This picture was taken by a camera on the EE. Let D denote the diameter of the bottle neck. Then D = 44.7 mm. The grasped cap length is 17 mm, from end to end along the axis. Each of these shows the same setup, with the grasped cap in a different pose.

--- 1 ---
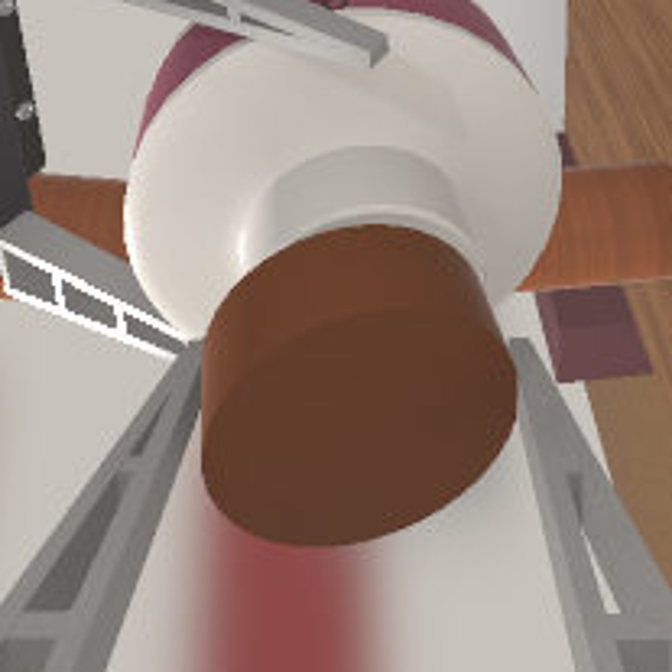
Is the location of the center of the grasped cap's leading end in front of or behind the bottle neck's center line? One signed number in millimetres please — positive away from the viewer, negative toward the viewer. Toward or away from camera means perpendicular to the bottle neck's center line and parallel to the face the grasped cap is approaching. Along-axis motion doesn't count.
-1
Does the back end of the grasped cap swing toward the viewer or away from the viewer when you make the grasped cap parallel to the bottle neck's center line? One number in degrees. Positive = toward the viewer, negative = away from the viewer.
1
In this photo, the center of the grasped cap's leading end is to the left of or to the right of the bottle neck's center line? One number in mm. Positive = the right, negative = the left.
-4

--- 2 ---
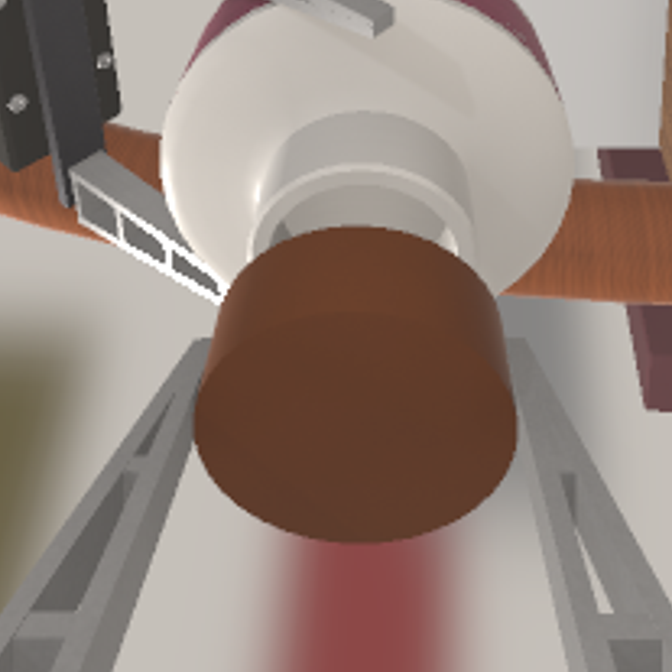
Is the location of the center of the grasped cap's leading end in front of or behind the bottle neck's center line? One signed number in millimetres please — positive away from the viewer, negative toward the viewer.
0
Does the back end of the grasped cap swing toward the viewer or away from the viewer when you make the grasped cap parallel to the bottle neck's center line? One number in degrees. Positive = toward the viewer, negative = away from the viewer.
0
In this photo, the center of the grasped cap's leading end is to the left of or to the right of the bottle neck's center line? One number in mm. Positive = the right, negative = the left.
0

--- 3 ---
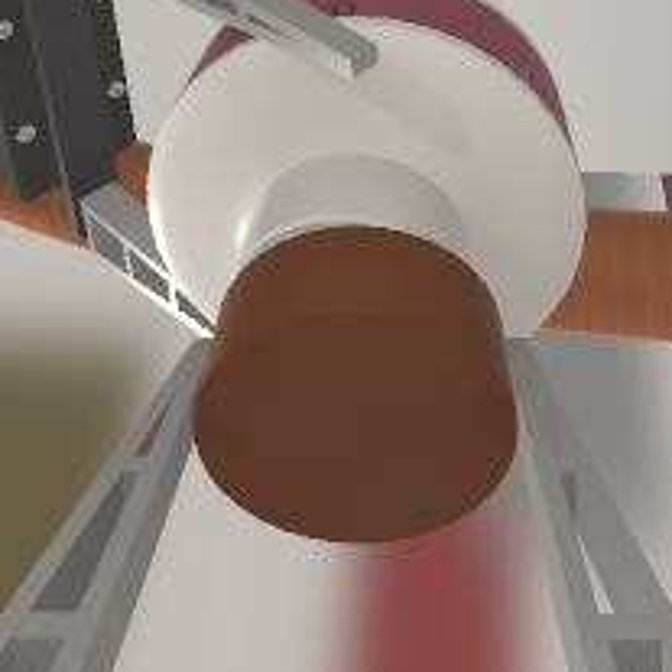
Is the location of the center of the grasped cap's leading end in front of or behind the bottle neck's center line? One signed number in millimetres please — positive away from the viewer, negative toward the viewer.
-2
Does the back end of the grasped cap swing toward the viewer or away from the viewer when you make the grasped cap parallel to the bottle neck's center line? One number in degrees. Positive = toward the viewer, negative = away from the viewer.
1
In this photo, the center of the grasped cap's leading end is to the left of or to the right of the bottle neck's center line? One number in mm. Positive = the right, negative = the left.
2

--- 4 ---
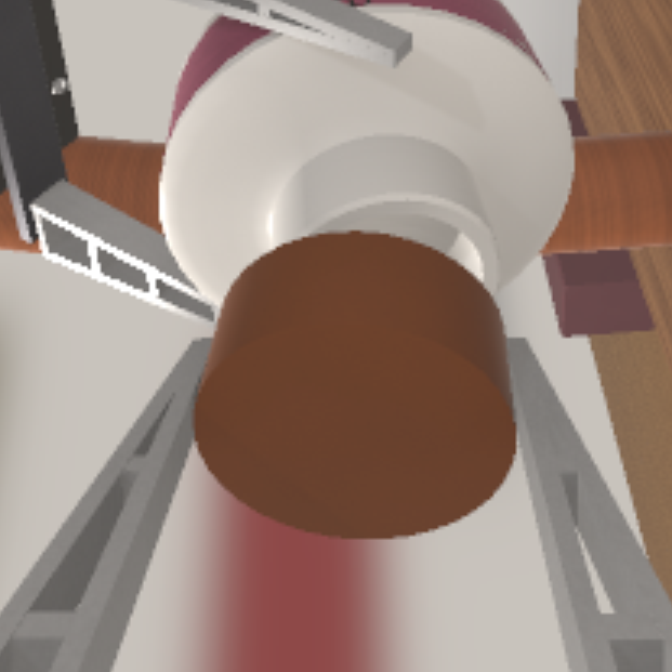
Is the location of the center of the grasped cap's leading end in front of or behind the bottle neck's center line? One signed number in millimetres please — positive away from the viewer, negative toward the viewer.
-6
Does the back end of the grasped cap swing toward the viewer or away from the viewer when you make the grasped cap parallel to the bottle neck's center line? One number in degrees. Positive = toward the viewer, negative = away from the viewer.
-1
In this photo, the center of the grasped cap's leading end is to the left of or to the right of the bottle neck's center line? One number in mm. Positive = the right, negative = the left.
-6

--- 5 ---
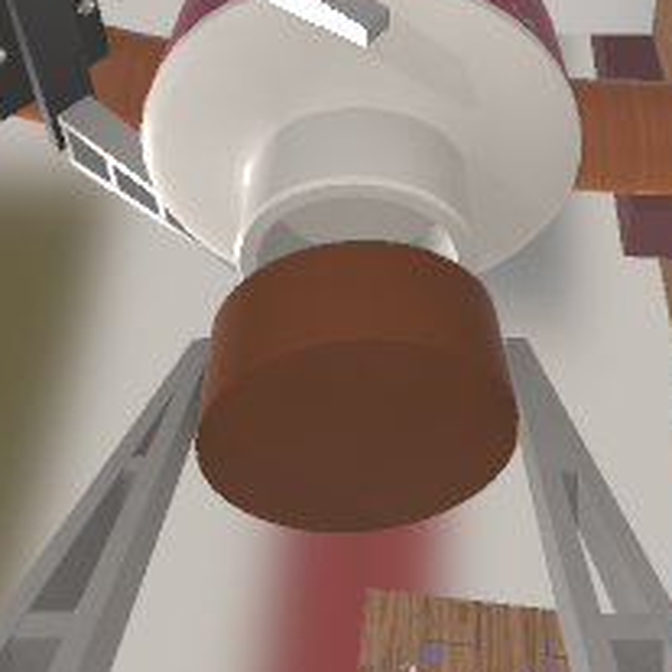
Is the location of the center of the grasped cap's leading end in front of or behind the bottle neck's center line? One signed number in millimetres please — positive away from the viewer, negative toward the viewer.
3
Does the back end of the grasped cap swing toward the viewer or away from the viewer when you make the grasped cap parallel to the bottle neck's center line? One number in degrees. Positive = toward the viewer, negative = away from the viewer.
-3
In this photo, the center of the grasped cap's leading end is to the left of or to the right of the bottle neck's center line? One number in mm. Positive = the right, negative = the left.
0

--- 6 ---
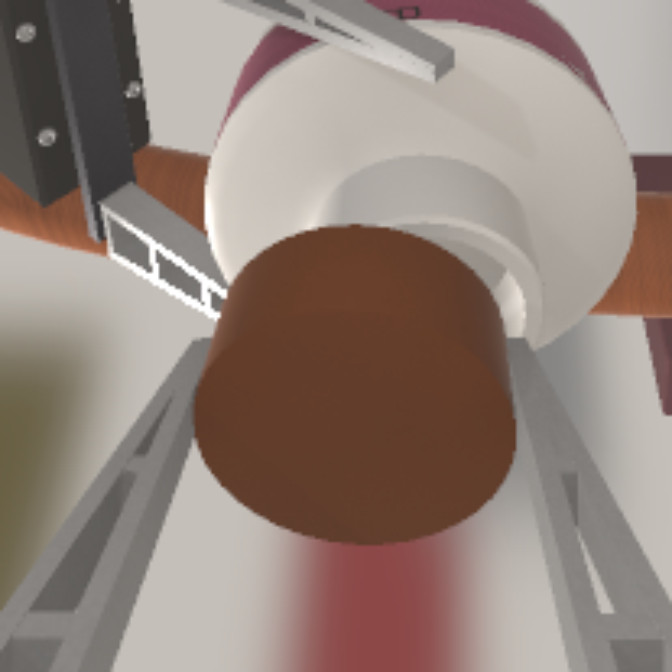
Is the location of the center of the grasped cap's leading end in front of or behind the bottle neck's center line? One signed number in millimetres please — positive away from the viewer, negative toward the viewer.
-4
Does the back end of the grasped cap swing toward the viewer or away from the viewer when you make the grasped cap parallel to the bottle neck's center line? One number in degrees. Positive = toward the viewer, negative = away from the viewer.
0
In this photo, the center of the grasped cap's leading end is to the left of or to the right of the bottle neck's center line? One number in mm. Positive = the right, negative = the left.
-11

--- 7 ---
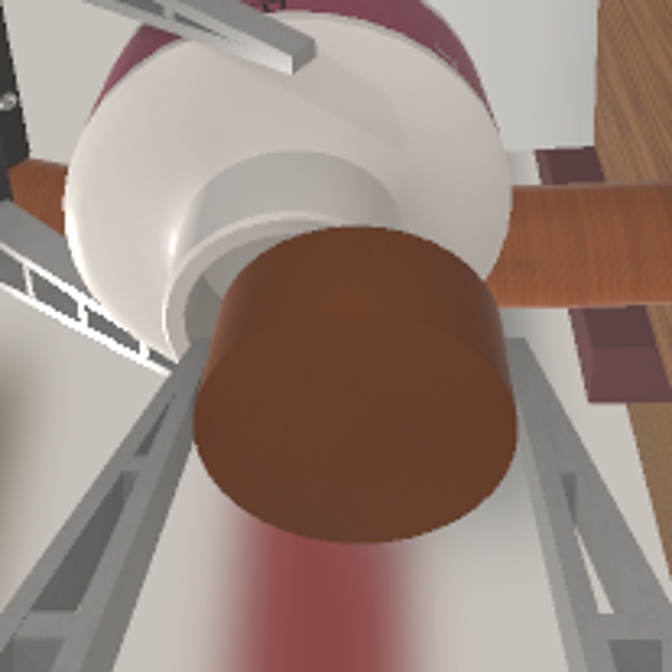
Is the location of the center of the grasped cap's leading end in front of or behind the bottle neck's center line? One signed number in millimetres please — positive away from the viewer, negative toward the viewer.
0
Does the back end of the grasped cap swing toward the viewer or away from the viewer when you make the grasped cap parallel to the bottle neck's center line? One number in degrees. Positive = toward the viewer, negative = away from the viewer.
1
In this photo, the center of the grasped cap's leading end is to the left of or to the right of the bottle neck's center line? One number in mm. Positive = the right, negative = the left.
12

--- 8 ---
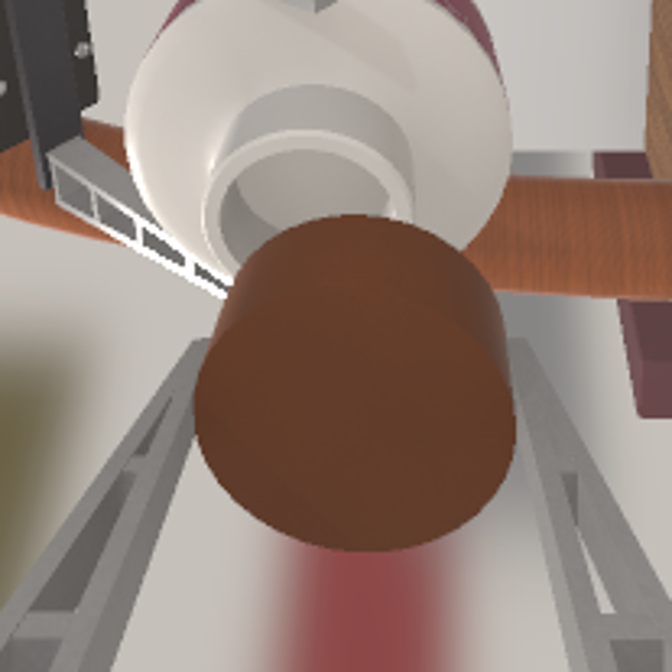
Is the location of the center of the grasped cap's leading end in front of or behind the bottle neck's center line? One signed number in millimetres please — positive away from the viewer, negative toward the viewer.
-2
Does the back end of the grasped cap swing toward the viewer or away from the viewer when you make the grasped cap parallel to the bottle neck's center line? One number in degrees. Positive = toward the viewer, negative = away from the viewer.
-5
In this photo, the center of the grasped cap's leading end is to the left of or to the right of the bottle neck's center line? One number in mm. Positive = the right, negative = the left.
12
